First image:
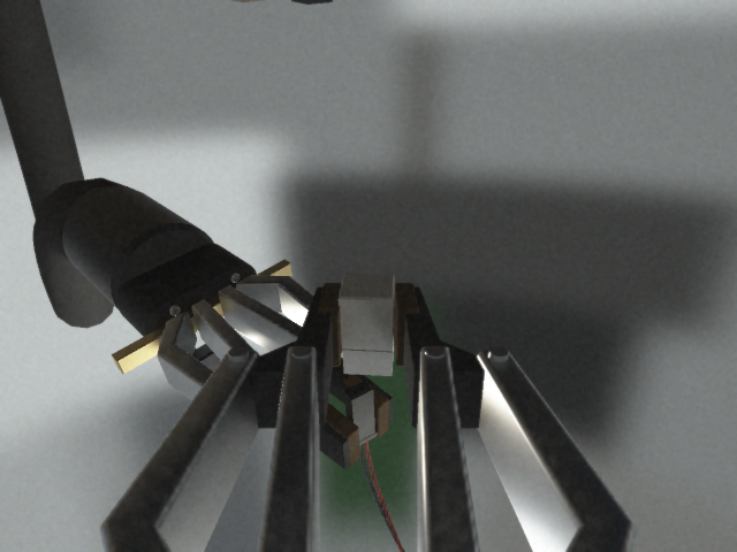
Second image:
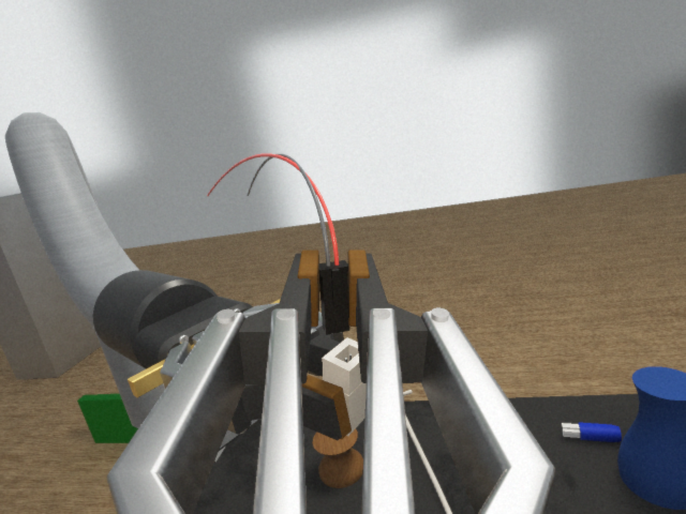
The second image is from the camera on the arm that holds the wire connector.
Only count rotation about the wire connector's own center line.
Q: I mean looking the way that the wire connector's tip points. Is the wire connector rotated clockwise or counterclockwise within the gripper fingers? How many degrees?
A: 15 degrees counterclockwise
